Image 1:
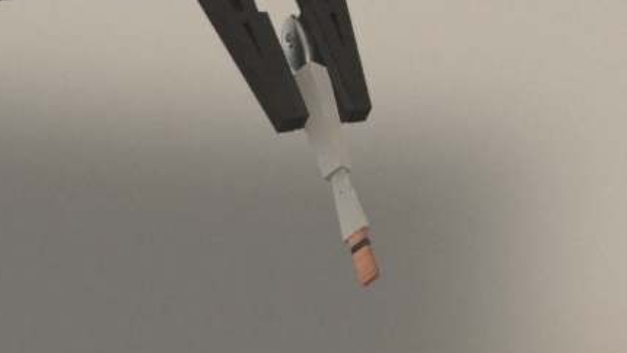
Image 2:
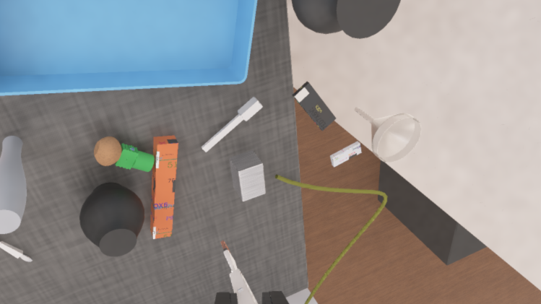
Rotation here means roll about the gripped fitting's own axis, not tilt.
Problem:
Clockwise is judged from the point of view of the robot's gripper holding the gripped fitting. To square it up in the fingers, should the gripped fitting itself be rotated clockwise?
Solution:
Yes
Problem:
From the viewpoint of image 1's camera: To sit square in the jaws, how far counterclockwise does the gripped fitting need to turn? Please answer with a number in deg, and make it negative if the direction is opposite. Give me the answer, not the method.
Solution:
30
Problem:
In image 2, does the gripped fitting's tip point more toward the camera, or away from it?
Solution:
Away
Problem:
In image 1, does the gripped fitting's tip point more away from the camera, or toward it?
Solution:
Toward
